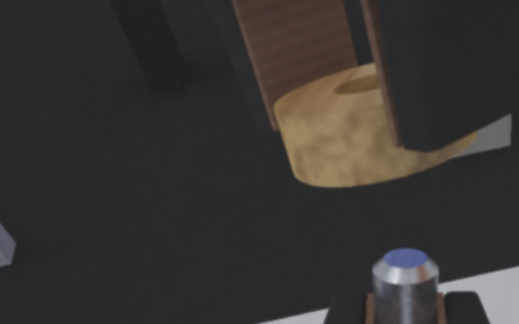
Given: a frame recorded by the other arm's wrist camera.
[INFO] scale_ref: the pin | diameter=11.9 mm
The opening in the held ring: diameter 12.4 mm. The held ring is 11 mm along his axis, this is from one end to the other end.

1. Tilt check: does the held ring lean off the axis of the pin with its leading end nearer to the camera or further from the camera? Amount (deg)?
Nearer, 1°
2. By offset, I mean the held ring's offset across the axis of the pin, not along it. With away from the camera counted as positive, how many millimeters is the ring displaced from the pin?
8.9 mm
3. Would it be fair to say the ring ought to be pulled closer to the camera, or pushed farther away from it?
pulled
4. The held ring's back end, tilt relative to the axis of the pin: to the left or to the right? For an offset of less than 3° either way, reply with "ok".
Left
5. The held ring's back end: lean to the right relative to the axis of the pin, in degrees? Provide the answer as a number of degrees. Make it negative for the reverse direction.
-11
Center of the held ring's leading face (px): (385, 149)
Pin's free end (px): (405, 258)
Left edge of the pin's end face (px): (383, 258)
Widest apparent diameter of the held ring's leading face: 189 px
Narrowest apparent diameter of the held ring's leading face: 56 px
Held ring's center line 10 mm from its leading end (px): (371, 91)
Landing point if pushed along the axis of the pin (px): (387, 237)
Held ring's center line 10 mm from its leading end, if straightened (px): (383, 89)
